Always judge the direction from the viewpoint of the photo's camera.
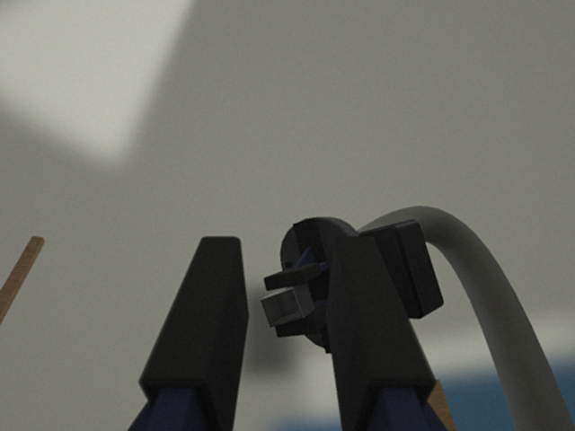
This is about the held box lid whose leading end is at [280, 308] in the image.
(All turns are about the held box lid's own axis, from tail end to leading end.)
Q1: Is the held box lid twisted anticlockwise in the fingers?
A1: yes
